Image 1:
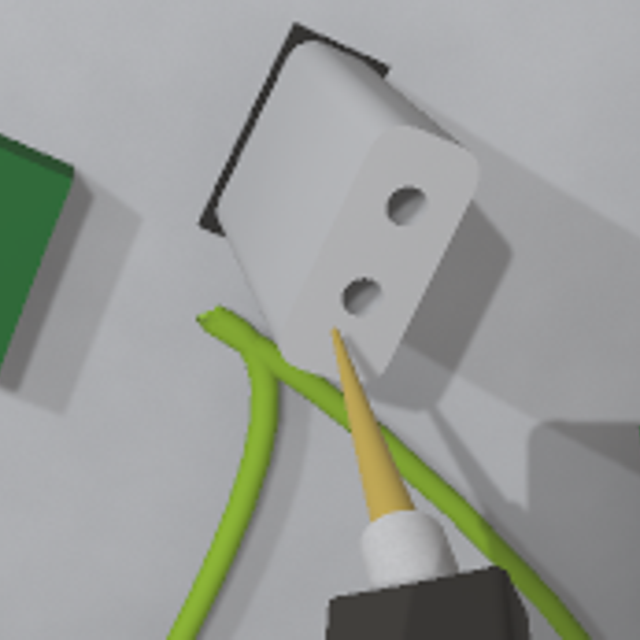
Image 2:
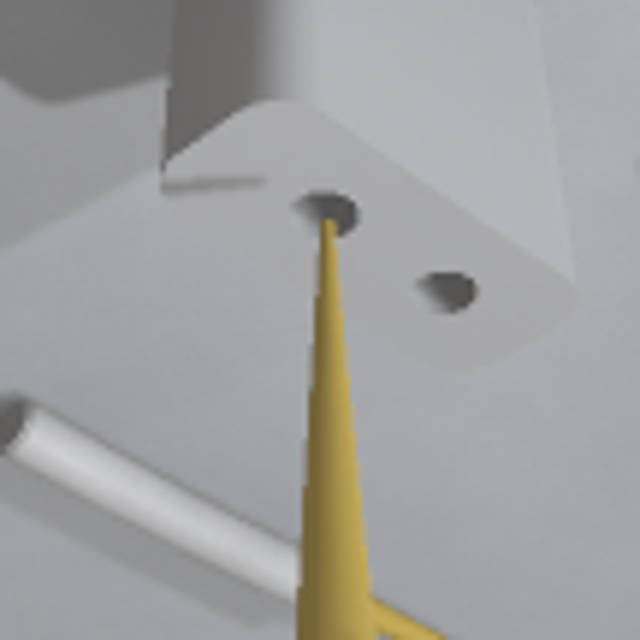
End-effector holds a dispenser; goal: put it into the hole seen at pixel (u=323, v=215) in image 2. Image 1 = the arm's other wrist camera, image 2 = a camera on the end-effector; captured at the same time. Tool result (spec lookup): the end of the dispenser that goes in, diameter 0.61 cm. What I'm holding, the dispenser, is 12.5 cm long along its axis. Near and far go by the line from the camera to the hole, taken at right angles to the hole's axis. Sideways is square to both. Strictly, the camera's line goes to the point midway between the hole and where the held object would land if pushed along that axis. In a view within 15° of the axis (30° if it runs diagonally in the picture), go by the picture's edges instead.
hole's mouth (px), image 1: (362, 297)
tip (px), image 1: (335, 331)
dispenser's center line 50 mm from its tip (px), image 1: (398, 530)
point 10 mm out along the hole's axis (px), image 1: (380, 323)
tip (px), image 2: (327, 223)
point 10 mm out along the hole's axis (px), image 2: (325, 294)
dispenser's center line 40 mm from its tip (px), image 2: (333, 560)
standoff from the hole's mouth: 7.0 mm
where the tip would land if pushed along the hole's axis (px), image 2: (326, 168)
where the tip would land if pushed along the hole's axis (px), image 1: (323, 312)
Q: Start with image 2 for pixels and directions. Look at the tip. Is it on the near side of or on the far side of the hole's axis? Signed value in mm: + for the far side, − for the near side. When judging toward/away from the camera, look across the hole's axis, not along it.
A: -6.7
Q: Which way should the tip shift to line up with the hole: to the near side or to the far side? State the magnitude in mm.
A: far side, 6.7 mm
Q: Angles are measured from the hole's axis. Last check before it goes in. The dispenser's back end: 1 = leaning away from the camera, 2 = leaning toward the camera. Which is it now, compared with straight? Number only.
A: 2
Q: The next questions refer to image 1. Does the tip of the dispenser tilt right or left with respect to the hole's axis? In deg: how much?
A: right, 7 degrees
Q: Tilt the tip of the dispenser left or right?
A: Left
